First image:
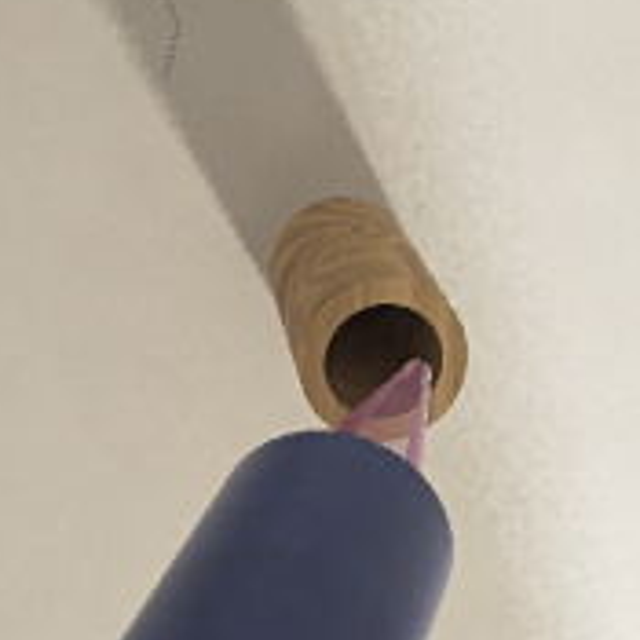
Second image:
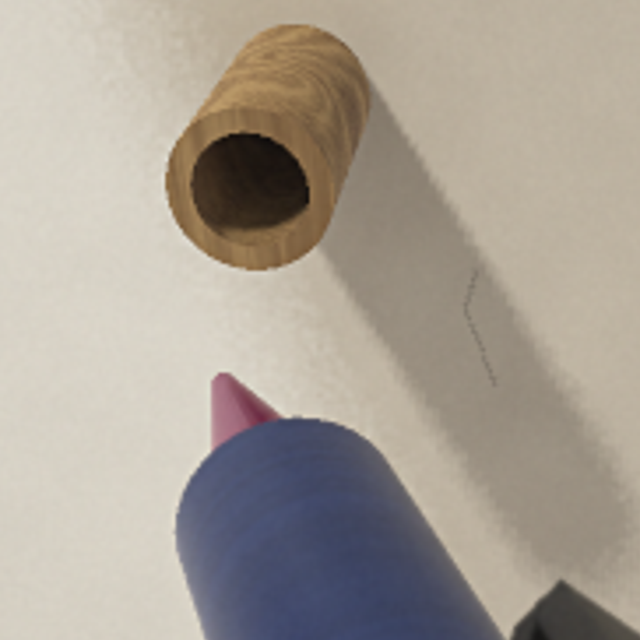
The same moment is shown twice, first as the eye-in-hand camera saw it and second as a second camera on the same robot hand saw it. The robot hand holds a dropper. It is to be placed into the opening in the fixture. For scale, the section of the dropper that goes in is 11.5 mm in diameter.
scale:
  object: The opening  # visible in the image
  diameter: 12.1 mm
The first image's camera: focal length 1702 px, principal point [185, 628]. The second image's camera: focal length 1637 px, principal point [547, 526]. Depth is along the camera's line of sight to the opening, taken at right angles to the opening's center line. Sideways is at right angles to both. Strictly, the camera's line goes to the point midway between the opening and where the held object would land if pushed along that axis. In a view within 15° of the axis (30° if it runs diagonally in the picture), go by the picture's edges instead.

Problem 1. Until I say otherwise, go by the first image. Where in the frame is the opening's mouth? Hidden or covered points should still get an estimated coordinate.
[383, 362]
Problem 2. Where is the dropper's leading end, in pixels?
[417, 372]
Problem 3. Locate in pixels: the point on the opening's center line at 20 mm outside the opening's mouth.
[415, 430]
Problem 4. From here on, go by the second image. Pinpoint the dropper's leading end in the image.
[223, 384]
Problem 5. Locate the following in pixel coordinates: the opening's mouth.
[250, 190]
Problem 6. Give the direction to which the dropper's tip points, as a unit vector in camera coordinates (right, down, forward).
[-0.33, -0.40, 0.85]
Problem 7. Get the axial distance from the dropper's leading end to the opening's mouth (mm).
29 mm
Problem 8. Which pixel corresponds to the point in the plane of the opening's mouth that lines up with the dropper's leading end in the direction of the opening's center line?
[273, 268]
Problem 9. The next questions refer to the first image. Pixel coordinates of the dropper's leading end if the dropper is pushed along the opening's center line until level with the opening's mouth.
[370, 280]
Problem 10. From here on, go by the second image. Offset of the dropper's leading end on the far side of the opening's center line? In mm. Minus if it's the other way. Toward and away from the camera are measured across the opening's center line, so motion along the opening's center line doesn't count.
7
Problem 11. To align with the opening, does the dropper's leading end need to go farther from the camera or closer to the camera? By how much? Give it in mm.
Closer, 7 mm
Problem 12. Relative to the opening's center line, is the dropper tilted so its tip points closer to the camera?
No
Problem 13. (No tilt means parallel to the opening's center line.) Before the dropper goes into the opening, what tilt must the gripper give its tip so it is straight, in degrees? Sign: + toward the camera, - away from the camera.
+14°
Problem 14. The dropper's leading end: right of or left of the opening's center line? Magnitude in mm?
Right, 5 mm
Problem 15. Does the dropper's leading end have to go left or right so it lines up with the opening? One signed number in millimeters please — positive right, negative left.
-5
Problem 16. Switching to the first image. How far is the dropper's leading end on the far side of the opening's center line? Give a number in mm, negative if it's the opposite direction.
-8
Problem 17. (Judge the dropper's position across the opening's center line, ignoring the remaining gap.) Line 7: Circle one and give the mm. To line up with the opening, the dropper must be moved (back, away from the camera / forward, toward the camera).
Back, away from the camera, 8 mm
